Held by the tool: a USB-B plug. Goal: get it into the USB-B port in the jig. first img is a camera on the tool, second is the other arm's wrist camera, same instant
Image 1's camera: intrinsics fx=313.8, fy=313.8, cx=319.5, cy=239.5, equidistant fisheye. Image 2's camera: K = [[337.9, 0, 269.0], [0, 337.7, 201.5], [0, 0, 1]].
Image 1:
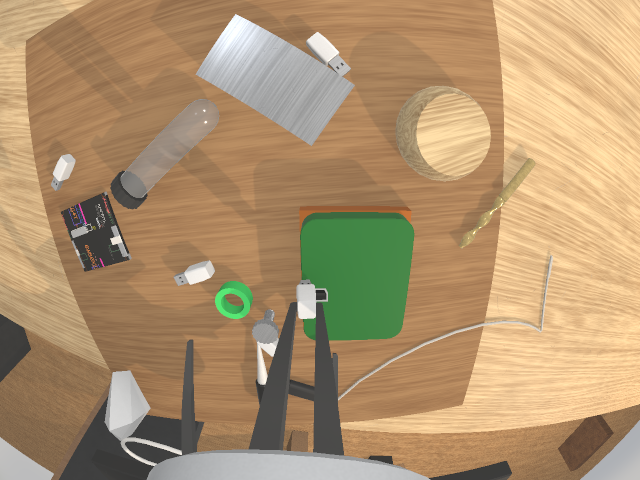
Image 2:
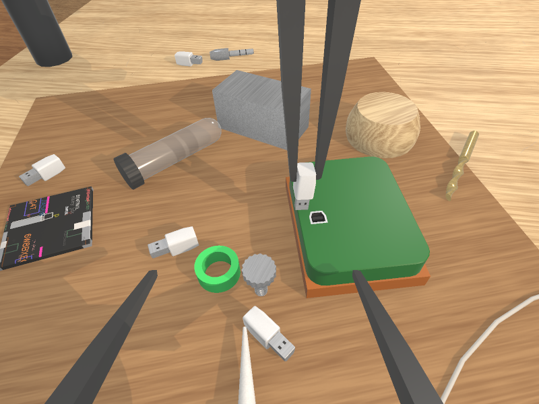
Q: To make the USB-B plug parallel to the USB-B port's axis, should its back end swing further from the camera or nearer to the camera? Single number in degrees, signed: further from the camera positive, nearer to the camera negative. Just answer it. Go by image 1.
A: 2

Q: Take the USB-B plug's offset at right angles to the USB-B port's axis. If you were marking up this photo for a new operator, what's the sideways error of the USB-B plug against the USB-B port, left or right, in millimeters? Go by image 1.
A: Left, 10 mm

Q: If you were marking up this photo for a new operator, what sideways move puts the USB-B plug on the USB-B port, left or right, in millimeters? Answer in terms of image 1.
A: Right, 10 mm

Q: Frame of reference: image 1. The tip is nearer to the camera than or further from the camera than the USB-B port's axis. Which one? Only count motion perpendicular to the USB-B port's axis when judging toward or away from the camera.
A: nearer

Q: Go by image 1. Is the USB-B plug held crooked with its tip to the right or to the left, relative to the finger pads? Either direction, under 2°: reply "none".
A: left

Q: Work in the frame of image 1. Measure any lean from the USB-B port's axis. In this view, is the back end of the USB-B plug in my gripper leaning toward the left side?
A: No

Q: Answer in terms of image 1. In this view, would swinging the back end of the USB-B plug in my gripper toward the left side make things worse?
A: No

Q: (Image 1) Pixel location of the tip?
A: (305, 284)

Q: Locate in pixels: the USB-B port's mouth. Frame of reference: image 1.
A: (320, 294)

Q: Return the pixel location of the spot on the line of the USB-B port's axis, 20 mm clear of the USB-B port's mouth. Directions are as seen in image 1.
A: (320, 311)

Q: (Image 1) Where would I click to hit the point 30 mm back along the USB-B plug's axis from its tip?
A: (306, 309)

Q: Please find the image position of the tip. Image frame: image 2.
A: (300, 205)

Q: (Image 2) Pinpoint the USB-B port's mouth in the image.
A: (317, 217)

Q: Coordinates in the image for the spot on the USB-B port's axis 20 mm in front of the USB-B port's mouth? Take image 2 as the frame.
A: (320, 195)

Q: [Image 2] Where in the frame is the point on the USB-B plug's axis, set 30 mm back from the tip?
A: (306, 170)

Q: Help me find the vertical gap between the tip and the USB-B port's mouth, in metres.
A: 0.002 m

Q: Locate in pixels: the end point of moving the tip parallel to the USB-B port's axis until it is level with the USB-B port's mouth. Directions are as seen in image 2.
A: (300, 207)

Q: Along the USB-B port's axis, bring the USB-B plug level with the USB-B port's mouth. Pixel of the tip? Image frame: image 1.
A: (305, 283)

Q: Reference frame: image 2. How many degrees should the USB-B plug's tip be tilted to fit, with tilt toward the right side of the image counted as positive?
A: 3°

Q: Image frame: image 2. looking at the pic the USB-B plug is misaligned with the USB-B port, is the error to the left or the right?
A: to the left
